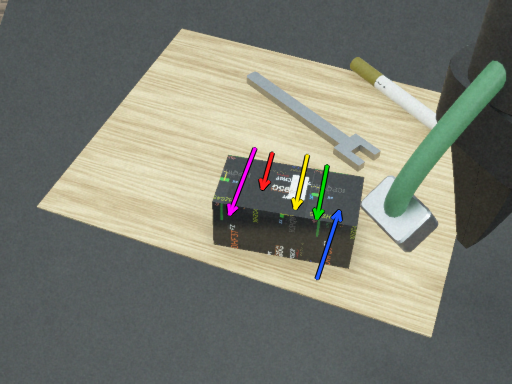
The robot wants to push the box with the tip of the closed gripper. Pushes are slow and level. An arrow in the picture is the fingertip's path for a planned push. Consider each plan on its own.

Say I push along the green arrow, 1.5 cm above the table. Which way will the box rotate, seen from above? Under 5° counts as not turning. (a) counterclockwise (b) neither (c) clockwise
c

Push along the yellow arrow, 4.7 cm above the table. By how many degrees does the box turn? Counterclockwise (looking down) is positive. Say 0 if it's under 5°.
-31
